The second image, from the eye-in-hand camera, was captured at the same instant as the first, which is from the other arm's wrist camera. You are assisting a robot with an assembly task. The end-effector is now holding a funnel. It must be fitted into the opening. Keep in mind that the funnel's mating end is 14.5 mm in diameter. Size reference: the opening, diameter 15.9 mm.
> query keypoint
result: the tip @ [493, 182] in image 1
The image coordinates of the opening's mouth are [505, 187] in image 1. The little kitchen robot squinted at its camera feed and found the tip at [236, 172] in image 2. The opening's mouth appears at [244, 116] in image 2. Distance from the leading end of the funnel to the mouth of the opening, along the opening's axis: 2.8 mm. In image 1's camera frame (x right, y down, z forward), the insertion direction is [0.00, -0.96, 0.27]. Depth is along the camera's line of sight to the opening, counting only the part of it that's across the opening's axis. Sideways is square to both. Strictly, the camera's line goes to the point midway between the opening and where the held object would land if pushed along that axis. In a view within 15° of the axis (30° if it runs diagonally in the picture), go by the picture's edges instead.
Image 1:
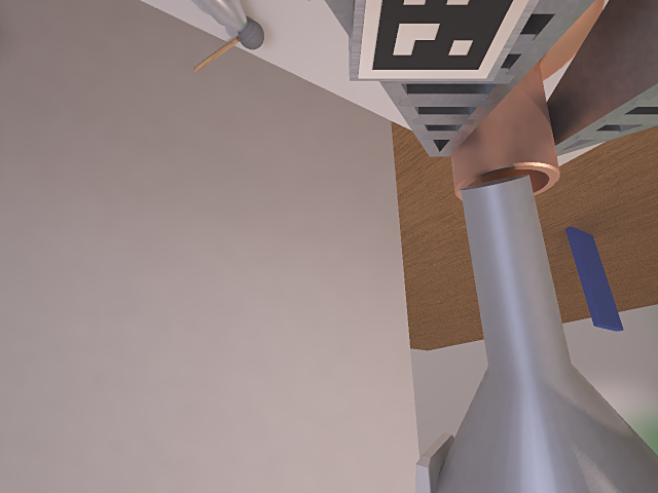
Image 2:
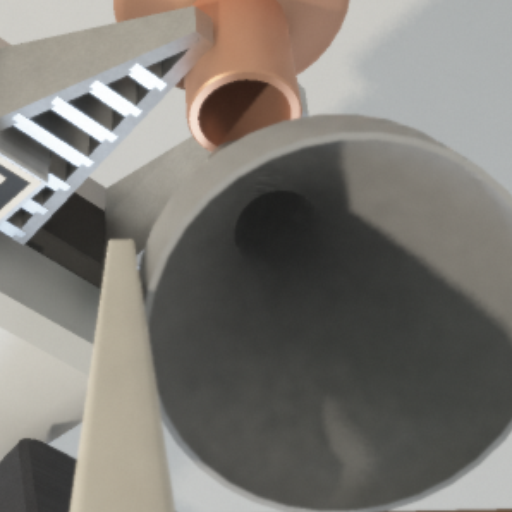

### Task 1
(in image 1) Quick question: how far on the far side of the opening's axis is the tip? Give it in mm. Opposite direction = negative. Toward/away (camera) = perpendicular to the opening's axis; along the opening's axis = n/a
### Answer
-10

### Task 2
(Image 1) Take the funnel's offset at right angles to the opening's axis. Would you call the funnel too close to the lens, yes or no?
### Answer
Yes

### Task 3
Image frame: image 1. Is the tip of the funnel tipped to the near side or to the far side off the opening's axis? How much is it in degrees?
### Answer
Near side, 27°

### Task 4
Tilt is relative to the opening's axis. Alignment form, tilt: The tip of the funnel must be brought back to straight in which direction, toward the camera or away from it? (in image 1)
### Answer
The tip must be brought back 27° away from the camera.

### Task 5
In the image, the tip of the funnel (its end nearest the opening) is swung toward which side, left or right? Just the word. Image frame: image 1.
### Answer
left

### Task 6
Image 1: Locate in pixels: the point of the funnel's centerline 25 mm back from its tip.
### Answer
[517, 311]

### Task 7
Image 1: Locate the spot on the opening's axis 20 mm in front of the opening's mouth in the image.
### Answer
[518, 283]

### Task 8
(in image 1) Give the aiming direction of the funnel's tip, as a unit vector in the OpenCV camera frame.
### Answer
[-0.24, -0.96, -0.13]

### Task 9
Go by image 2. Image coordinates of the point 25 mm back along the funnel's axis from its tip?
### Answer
[263, 211]

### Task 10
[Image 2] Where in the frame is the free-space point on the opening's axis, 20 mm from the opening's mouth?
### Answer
[253, 195]

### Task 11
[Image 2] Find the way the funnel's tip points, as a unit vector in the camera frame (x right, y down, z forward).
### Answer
[0.00, -0.26, 0.96]

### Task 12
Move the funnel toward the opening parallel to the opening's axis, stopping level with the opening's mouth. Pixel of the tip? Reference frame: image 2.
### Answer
[235, 161]

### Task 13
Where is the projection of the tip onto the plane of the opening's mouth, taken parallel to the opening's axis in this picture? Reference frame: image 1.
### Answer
[491, 168]

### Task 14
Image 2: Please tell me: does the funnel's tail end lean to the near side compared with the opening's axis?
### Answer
Yes

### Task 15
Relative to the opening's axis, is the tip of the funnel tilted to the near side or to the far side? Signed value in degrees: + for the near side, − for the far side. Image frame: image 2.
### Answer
-26
